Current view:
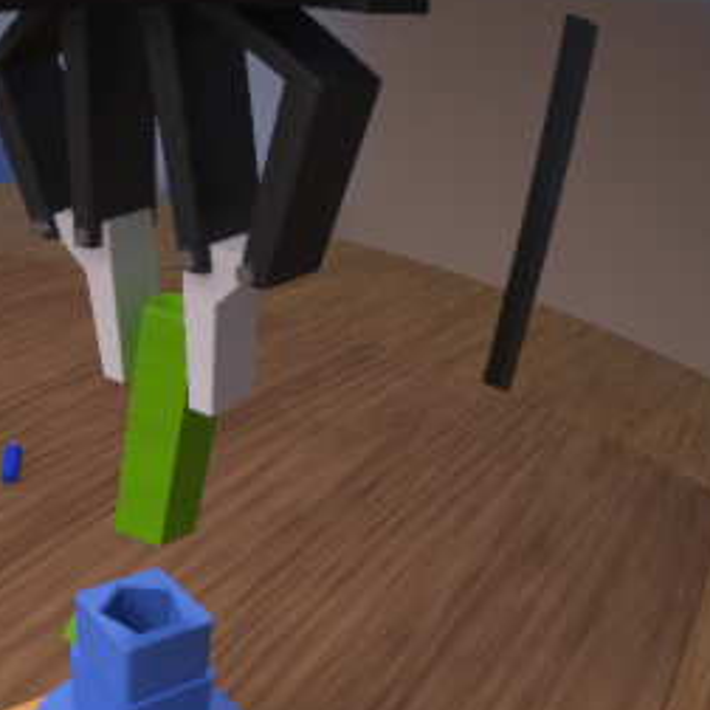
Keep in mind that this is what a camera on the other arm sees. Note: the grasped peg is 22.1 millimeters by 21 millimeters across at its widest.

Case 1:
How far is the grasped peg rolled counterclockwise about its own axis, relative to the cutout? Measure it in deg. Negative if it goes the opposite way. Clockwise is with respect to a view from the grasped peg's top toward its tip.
14

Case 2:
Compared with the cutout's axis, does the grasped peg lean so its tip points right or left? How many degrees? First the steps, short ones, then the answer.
Tip at [152, 526]
50 mm back along its center line: [179, 360]
If it were straight, that would be at [160, 357]
The difference has a component of 18.4 px right
At about 4.23 px/mm, that's 18.4 / 4.23 = 4.3 mm
Its top leans asin(4.3 / 50) = 5° that way, so its tip points left
Final answer: 5 degrees left

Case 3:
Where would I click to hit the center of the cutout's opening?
[143, 605]

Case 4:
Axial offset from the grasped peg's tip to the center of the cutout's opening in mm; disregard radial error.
26.4 mm

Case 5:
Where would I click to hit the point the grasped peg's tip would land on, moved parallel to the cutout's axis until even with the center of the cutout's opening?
[148, 603]
